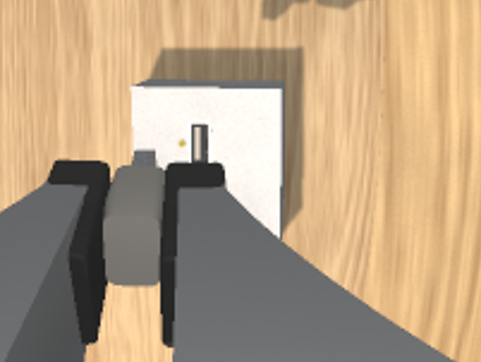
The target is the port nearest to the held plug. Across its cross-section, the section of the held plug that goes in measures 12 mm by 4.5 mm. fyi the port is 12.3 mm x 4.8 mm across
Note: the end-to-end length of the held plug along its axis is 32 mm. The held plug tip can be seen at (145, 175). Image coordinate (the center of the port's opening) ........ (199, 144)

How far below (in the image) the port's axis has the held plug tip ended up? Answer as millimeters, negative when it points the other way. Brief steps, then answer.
Tip at (145, 175), port at (199, 144)
Gap along the axis ≈ 44.5 mm
Pushed straight in, it lands at (193, 130)
Its miss has a component of 13.7 px up in the image
Scale that way ≈ 3.33 px/mm
Offset = 13.7 / 3.33 = 4.1 mm
Answer: -4.1

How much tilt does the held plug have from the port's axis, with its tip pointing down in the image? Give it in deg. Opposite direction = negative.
-5

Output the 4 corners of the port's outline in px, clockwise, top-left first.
(191, 123), (207, 123), (208, 164), (192, 164)

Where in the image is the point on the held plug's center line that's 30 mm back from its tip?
(133, 246)

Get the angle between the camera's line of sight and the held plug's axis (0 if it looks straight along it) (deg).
24°

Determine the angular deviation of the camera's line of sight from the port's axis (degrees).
19°

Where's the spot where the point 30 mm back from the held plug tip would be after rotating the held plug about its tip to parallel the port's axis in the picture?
(89, 228)

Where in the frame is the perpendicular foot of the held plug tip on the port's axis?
(154, 194)
